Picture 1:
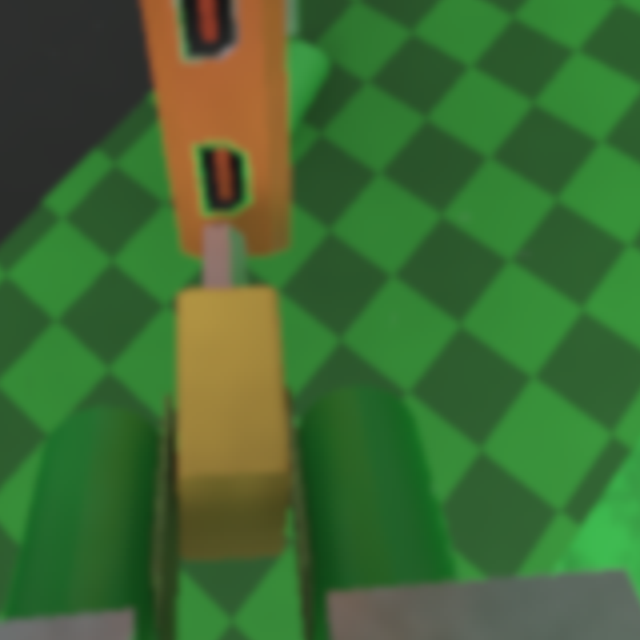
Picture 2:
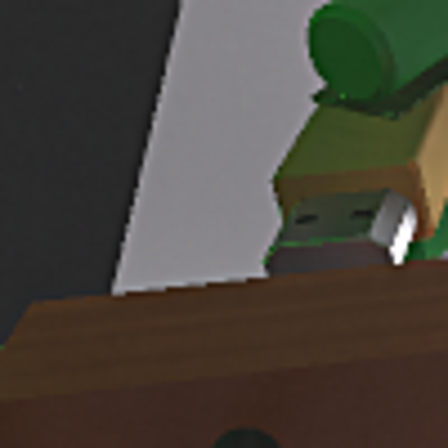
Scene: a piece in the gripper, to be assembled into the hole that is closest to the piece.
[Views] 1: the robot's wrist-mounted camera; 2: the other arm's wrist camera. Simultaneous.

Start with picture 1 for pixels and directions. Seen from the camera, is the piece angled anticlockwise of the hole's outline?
No

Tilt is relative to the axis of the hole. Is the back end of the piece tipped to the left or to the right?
right

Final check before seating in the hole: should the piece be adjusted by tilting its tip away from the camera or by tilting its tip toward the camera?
It should be adjusted by tilting its tip 8° toward the camera.

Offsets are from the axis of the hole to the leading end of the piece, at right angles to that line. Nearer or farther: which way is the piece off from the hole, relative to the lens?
Nearer

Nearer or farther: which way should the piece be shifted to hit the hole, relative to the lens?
Farther

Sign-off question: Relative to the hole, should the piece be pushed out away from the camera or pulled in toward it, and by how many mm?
Out away from the camera, 1.7 mm
